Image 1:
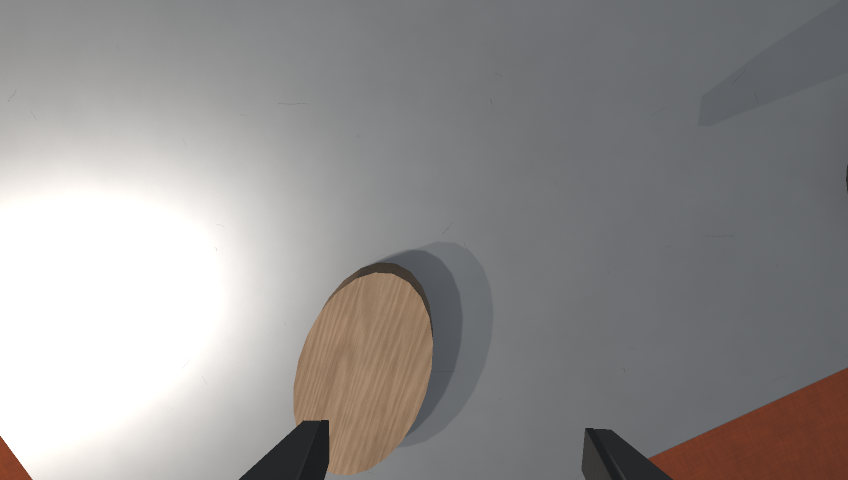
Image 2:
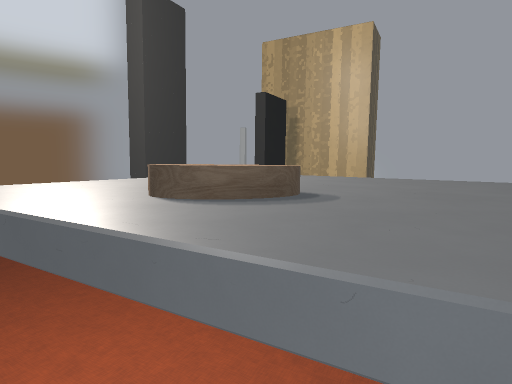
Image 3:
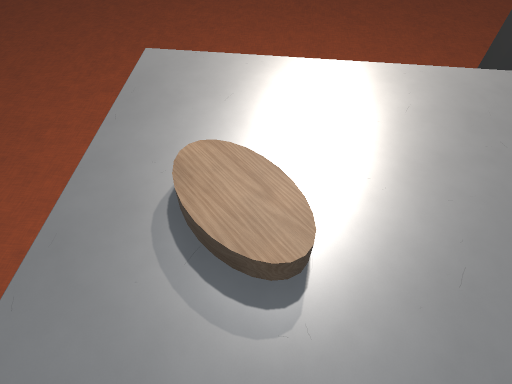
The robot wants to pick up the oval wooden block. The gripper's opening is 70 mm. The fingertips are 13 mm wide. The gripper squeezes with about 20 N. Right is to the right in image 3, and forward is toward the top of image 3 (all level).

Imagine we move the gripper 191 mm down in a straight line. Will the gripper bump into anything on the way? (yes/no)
no
